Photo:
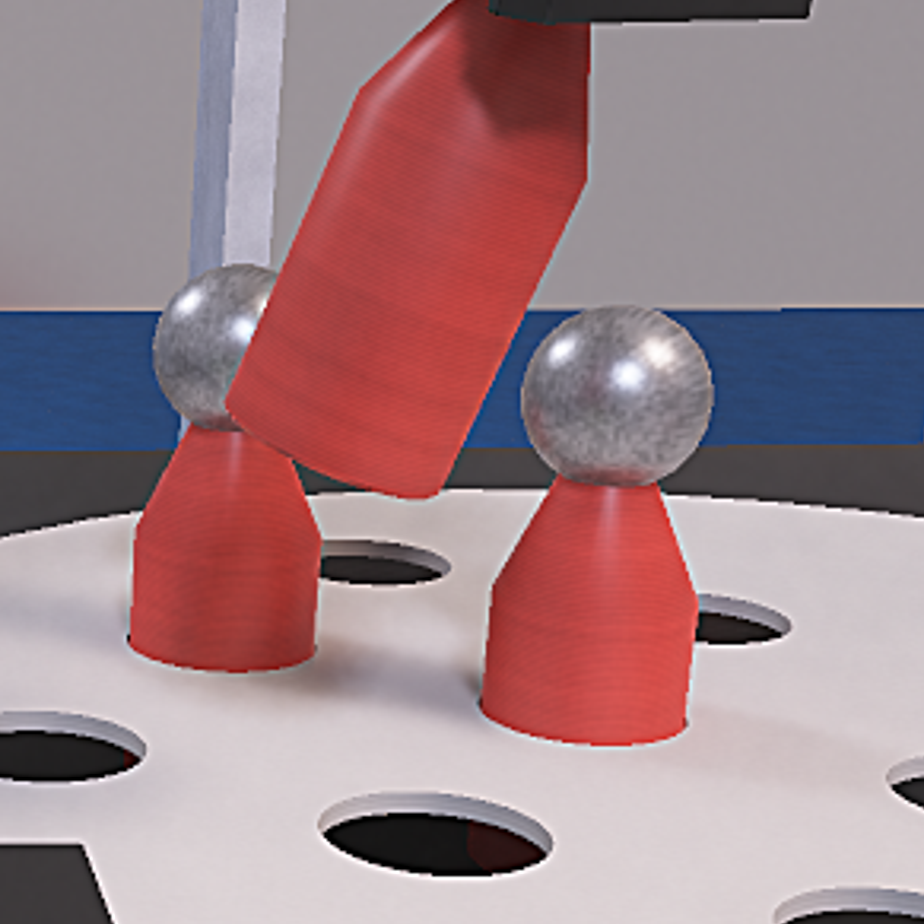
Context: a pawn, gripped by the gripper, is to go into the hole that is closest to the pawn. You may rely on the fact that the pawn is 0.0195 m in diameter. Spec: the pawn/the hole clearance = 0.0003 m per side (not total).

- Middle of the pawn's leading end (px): [329, 450]
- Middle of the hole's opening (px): [434, 832]
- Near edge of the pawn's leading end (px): [325, 475]
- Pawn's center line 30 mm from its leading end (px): [484, 109]
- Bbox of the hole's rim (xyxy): [317, 791, 553, 876]
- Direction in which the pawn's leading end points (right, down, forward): [-0.34, 0.86, 0.37]
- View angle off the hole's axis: 69 degrees
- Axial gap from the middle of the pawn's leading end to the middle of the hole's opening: 32.9 mm
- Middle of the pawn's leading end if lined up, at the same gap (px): [468, 461]
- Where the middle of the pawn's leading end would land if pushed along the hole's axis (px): [303, 816]
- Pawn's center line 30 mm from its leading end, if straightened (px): [356, 83]
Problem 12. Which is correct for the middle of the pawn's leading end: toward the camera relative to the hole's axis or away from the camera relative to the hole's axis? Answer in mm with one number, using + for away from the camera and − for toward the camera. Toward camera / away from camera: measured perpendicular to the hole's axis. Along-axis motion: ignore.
1.2
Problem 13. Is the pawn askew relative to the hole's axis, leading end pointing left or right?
Left
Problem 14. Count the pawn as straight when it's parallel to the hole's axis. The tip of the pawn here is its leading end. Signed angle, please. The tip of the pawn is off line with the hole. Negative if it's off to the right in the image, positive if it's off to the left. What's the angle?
20°
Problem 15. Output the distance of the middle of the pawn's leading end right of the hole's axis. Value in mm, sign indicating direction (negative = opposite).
-11.3
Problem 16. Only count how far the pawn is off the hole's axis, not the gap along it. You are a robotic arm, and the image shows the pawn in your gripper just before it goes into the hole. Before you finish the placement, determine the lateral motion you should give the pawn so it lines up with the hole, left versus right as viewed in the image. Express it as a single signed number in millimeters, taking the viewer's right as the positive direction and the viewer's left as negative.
+11.3 mm
